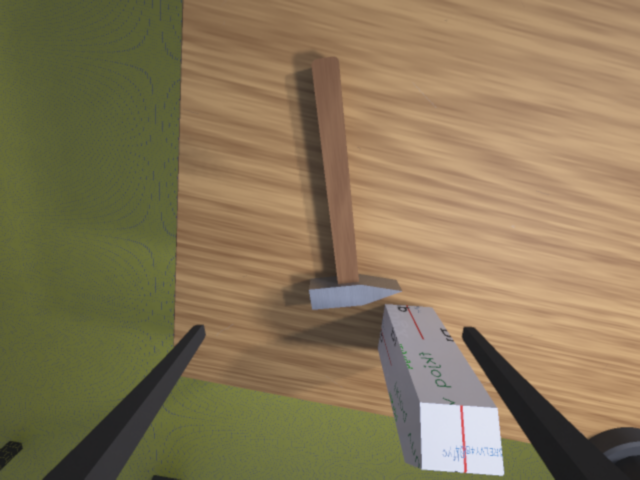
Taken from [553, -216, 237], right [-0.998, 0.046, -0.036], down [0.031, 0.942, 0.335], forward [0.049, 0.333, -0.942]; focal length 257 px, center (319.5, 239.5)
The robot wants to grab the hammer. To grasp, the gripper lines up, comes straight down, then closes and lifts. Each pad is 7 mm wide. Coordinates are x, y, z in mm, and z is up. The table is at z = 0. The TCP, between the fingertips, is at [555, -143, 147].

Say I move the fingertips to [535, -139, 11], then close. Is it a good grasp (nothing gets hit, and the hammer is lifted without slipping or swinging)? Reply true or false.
true

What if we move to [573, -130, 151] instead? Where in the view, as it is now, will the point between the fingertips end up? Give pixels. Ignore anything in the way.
[290, 361]

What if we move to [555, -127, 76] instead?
[331, 282]

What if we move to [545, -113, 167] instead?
[359, 428]

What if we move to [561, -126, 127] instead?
[319, 332]

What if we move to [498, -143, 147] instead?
[468, 328]

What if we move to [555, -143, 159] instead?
[331, 351]

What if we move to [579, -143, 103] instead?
[289, 280]
